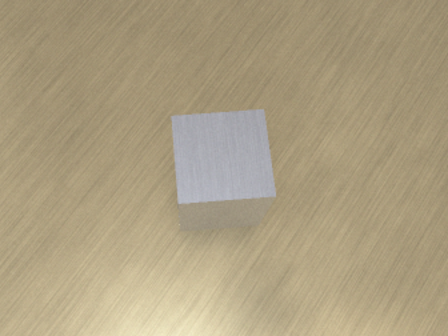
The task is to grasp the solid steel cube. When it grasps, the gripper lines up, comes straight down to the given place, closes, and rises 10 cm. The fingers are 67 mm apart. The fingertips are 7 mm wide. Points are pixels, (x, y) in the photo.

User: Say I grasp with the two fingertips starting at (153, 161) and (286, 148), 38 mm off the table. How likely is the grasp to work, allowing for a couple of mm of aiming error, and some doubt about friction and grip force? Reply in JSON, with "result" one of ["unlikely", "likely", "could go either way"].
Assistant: {"result": "likely"}
